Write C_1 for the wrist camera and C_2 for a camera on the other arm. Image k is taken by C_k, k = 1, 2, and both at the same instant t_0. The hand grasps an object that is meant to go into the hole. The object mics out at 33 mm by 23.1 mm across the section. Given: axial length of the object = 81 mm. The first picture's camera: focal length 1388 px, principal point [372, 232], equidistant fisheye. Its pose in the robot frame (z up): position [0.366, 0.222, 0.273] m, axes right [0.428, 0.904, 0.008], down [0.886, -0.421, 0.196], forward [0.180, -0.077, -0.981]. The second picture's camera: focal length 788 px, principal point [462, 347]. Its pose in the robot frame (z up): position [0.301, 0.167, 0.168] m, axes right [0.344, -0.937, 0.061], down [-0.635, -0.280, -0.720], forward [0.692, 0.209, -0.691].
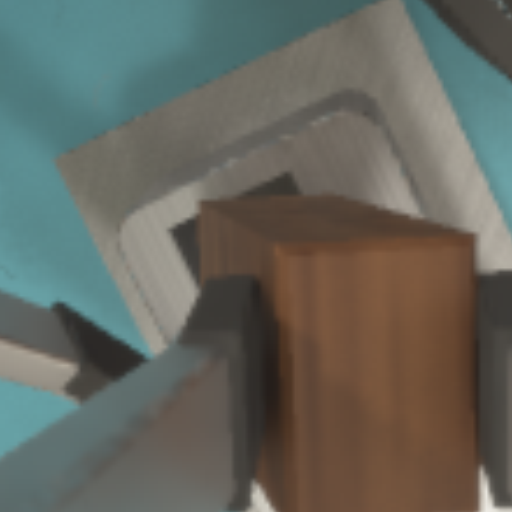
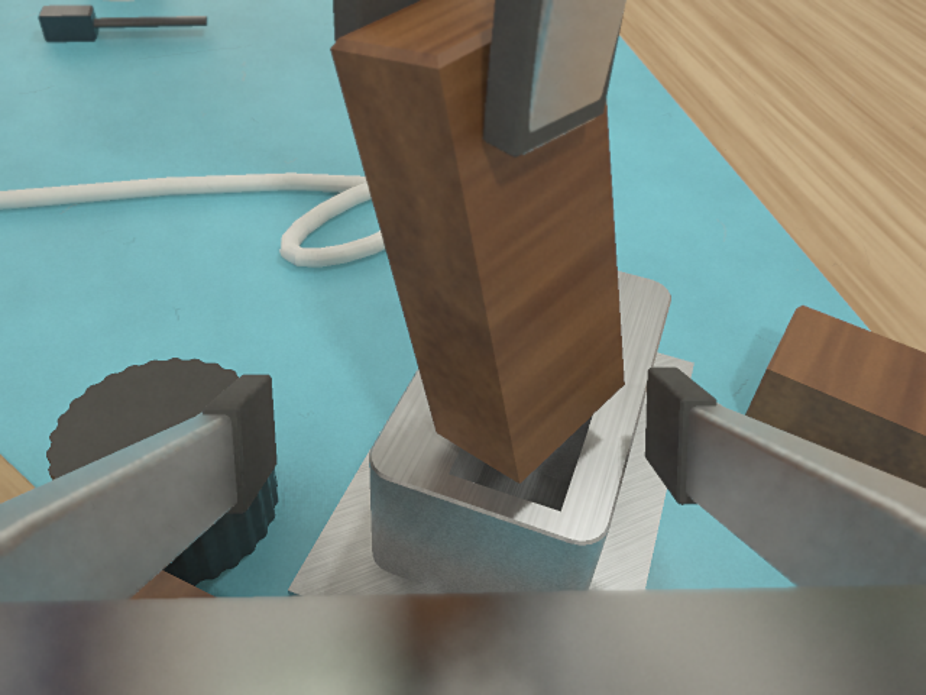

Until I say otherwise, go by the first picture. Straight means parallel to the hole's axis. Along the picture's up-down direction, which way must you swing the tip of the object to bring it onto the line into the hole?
Upward

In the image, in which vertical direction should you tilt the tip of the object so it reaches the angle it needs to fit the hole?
Up

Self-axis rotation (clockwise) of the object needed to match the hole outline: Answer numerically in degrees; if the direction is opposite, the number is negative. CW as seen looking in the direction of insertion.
-24

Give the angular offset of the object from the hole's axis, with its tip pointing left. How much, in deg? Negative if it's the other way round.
13

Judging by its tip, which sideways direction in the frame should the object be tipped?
Right

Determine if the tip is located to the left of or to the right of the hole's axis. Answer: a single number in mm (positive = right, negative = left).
0.0
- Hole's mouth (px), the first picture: [271, 285]
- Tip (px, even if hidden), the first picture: [268, 294]
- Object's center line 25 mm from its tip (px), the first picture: [294, 315]
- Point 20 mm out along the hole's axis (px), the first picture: [263, 315]
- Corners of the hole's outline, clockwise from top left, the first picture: [167, 228], [290, 170], [374, 341], [253, 396]
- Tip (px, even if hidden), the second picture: [531, 412]
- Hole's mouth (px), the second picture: [528, 432]
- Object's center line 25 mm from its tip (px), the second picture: [515, 317]
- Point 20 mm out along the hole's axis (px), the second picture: [540, 366]
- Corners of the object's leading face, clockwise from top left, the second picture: [445, 435], [541, 355], [616, 390], [519, 481]
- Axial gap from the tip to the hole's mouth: 6.5 mm
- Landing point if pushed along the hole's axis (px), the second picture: [527, 433]
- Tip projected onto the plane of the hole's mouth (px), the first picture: [270, 285]
